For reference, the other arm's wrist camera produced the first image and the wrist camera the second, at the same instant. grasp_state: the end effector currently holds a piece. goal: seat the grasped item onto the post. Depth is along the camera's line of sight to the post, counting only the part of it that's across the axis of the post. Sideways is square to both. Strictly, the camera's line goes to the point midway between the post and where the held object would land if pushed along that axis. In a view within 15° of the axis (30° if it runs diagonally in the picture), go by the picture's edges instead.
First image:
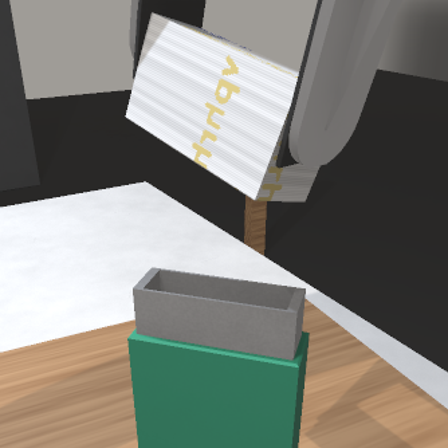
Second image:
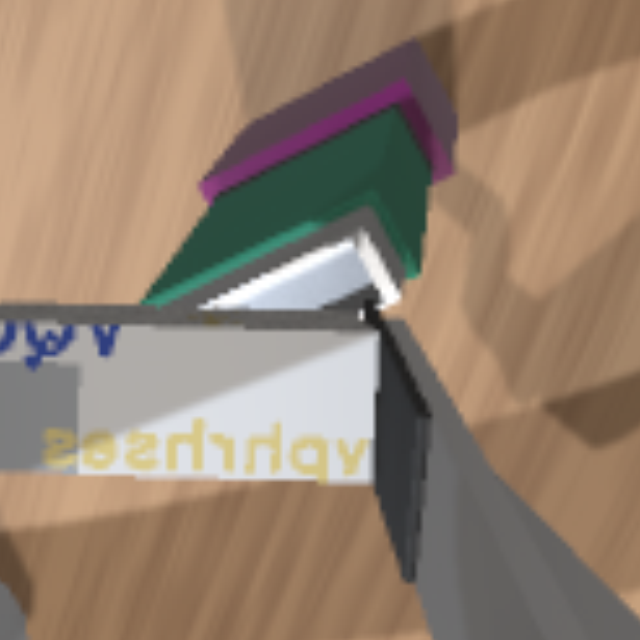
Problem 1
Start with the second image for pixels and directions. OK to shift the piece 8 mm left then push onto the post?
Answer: No. That move goes the wrong way. Tilt the piece's back end 4° left and 18° away from the camera, pivoting on its leading end. Turn it 30° counterclockwise, as seen from its back end. Move the piece 8 mm right. Then push it straight on.
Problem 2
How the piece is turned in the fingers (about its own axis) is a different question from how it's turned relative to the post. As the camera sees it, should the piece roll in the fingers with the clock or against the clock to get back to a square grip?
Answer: against the clock
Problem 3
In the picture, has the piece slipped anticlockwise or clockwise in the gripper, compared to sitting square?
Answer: clockwise
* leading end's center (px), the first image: (210, 158)
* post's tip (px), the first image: (219, 288)
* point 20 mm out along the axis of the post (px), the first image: (219, 214)
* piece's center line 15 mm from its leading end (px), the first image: (231, 95)
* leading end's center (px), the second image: (175, 371)
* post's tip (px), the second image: (262, 320)
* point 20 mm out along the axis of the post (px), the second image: (241, 369)
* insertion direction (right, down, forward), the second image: [0.24, -0.38, 0.89]
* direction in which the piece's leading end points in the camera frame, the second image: [0.05, -0.13, 0.99]
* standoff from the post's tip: 31 mm
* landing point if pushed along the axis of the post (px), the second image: (218, 294)
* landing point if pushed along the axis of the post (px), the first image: (211, 274)
